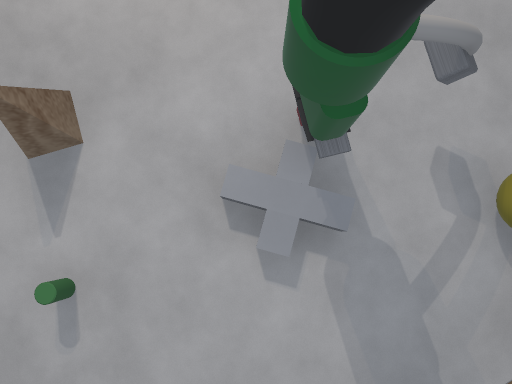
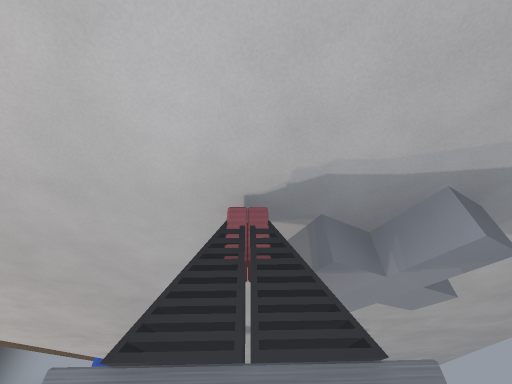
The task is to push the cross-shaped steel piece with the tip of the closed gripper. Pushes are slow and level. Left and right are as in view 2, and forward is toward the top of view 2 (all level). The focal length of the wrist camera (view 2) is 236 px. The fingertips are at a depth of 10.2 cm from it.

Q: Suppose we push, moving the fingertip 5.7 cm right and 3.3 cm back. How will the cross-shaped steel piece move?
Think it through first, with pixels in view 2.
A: The push goes from (247, 220) to (356, 254).
In view 2, it goes mostly right.
The center of mass is at (373, 269). Projected to the push's height, it's at (369, 258).
The push's line passes through the center of mass.
Pushing right, through the center of mass, slides it with almost no turn.
Answer: It slides along with almost no turn.
